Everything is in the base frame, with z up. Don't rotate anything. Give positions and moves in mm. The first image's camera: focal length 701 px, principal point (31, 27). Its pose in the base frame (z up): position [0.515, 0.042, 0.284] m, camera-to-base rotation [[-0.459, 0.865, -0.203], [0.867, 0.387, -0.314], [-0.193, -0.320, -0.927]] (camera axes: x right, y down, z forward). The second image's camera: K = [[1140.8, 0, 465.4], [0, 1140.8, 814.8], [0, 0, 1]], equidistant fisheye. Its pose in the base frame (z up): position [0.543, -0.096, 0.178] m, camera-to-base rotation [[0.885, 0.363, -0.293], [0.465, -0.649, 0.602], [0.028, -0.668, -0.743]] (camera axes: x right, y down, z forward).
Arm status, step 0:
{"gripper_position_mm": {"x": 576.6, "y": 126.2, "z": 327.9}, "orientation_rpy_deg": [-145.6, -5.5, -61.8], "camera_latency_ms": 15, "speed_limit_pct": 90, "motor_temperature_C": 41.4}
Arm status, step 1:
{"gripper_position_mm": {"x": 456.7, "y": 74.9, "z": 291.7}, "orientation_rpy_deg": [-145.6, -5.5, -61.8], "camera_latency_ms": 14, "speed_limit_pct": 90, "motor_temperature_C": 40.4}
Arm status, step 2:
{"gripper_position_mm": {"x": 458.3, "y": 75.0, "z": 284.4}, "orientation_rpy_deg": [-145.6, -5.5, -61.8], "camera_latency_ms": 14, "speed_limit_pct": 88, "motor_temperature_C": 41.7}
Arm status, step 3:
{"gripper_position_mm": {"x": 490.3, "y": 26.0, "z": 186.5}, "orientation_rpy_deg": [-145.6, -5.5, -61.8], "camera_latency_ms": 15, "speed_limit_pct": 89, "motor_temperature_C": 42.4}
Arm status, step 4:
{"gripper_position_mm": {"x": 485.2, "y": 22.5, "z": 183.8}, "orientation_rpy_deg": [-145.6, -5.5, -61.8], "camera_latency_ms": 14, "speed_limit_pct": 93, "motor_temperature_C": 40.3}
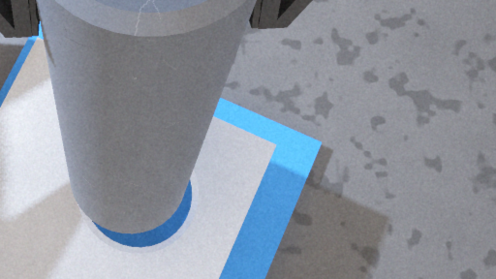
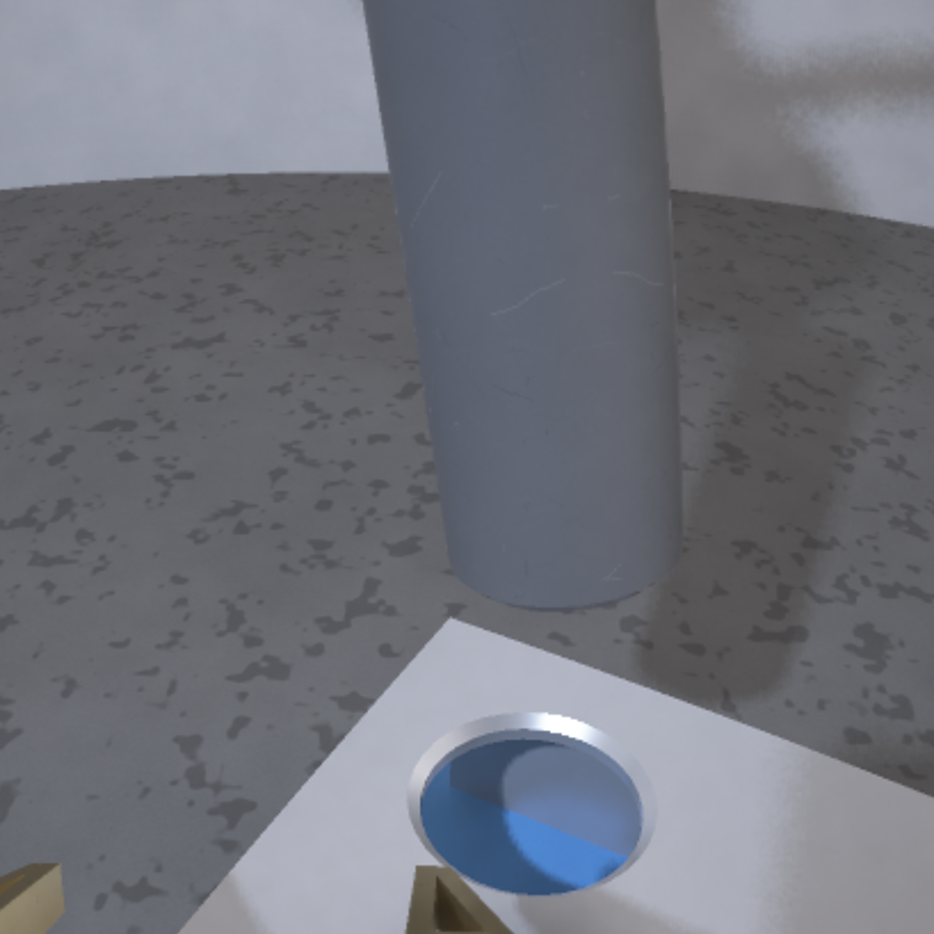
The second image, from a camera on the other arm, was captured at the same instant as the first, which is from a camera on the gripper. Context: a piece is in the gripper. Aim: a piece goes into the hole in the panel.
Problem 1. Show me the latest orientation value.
[-145.6, -5.5, -61.8]
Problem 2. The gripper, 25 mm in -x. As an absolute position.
{"x": 460.2, "y": 22.5, "z": 183.8}
